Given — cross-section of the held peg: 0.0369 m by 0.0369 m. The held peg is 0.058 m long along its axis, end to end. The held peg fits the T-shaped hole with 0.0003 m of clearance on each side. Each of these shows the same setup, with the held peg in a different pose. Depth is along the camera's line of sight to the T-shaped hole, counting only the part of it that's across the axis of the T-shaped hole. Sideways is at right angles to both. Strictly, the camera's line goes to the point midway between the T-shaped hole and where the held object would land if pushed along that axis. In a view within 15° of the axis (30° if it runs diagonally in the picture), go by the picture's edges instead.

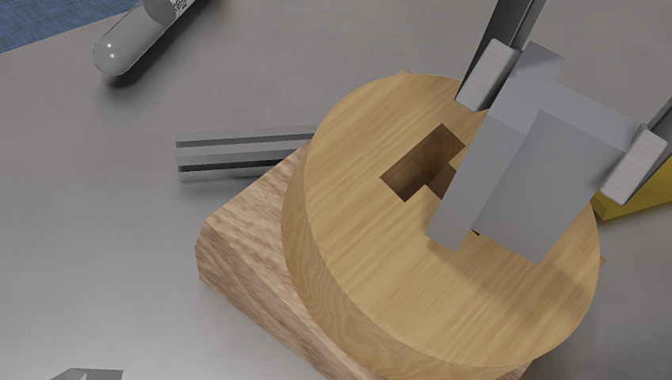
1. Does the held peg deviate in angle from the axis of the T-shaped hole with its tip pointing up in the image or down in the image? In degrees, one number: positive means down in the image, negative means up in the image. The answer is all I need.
+10
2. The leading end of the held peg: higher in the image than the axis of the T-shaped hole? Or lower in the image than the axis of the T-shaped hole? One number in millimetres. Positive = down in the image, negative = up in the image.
+19

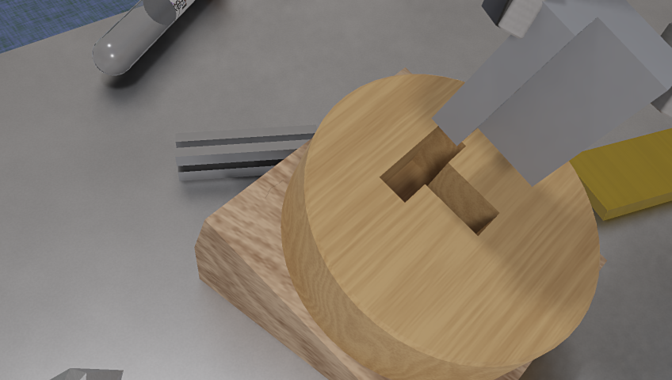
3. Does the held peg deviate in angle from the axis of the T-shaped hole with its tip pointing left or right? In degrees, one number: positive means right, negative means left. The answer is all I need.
-4
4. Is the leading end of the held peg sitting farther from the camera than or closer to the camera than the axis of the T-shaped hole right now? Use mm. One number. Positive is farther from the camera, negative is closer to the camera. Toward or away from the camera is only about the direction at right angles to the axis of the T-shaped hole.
+7
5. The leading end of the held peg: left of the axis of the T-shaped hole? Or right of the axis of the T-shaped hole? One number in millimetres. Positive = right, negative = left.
+1
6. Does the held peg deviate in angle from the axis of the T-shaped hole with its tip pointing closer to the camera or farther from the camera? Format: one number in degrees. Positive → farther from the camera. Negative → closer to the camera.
0

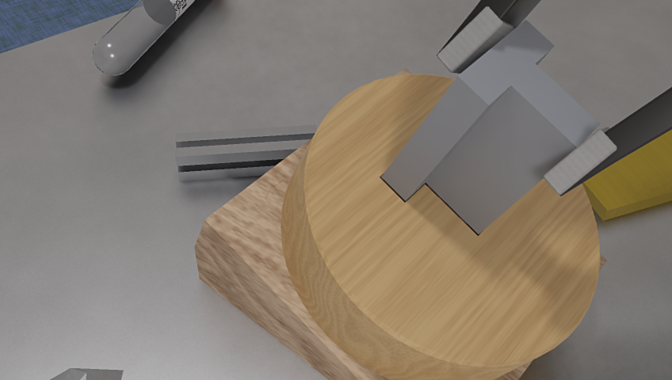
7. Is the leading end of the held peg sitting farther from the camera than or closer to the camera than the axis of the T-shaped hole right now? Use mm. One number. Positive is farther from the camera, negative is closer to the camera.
0
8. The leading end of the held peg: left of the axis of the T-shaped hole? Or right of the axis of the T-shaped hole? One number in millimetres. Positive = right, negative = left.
0
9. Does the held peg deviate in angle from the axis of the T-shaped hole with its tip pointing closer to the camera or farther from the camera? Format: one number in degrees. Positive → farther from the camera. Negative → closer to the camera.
0

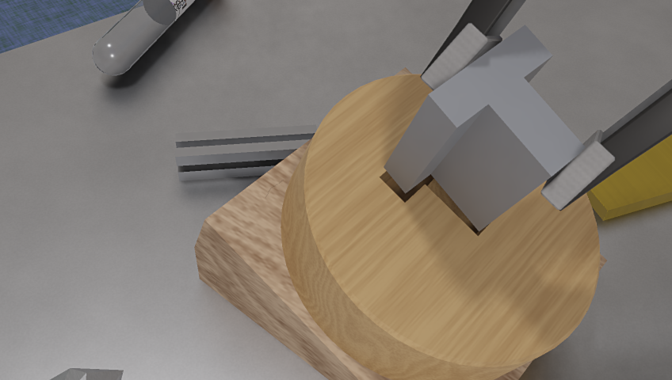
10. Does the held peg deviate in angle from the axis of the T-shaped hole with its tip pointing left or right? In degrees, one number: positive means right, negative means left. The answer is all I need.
0
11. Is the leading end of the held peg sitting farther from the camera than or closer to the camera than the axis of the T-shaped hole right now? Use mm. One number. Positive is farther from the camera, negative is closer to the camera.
0
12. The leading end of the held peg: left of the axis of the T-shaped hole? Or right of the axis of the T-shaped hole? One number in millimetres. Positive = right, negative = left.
0
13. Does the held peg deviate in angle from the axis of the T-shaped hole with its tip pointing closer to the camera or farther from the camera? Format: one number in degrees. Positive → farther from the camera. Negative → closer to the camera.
+15

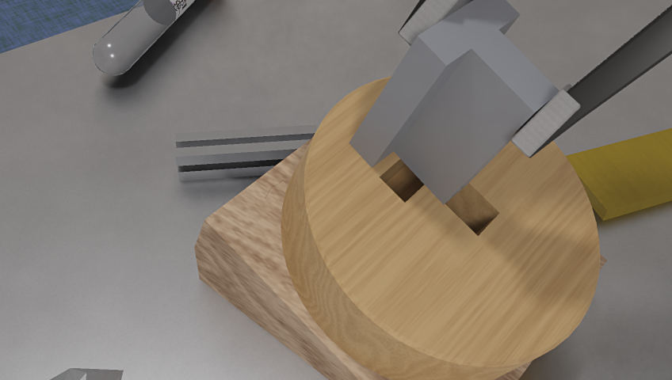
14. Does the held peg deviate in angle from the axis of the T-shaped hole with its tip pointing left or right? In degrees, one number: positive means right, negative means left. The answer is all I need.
0
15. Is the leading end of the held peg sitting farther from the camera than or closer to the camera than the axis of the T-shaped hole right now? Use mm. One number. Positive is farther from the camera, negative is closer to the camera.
+1
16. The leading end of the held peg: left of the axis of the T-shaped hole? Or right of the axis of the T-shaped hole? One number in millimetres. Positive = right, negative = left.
-15
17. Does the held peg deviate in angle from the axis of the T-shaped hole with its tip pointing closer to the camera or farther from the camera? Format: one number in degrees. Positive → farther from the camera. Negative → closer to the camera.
0
